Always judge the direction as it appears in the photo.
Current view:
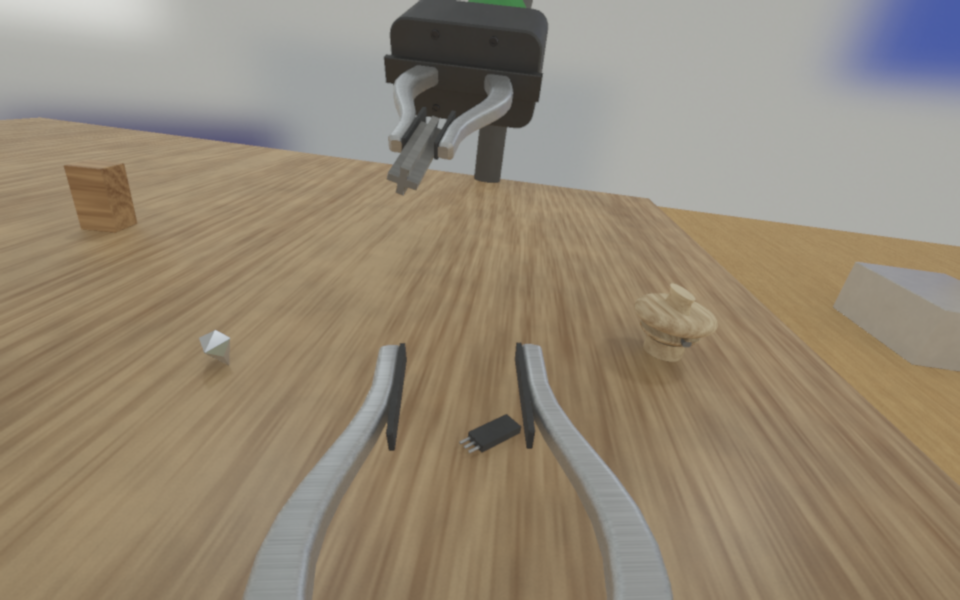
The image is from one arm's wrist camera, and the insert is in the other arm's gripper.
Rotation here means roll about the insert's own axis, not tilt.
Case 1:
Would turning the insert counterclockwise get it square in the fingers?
Yes

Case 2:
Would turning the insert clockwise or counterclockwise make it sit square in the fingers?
Counterclockwise
